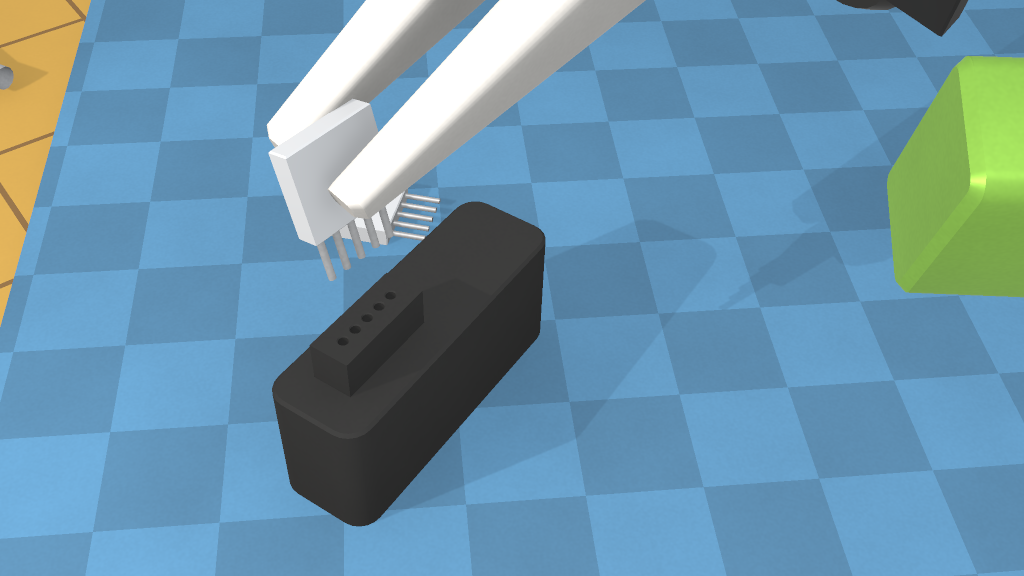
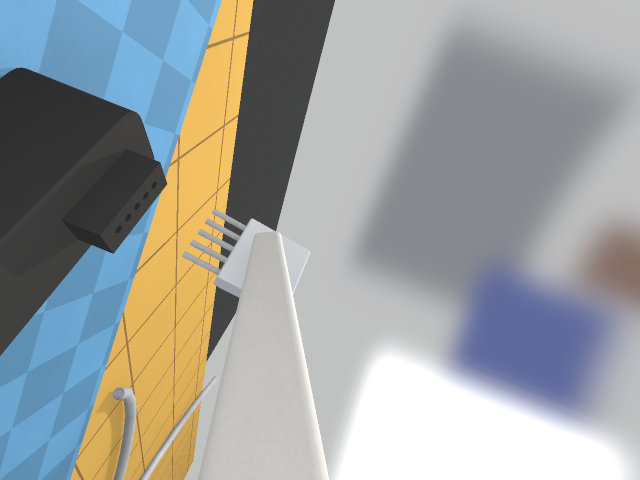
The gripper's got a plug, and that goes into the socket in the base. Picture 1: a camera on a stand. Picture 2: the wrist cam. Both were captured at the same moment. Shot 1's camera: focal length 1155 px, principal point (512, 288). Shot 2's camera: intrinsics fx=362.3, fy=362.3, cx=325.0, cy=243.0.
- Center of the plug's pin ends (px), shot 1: (361, 256)
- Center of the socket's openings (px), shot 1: (367, 317)
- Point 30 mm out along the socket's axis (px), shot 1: (355, 194)
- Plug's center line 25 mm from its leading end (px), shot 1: (321, 133)
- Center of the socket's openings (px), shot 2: (137, 206)
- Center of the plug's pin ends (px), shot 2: (199, 231)
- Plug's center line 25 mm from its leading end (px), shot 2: (291, 280)
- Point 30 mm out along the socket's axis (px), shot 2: (254, 254)
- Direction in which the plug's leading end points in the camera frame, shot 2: [-0.85, -0.49, -0.20]
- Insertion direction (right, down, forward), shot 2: [-0.93, -0.37, 0.02]
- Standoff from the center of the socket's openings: 15.8 mm
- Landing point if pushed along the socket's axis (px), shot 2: (137, 206)
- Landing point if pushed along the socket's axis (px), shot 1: (367, 317)

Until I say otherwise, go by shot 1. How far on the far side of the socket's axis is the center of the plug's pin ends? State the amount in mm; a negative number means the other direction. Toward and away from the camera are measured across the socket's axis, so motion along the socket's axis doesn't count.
-0.1

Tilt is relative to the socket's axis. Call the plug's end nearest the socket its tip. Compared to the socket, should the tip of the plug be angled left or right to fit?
Left.

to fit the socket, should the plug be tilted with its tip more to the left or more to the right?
left

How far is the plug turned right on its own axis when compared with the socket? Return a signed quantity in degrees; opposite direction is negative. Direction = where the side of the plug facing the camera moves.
-7

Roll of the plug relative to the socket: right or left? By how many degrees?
Left, 7°

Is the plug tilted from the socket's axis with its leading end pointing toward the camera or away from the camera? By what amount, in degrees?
Toward, 10°

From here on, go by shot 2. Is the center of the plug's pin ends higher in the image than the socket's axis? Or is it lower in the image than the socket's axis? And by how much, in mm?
Higher, 0.1 mm
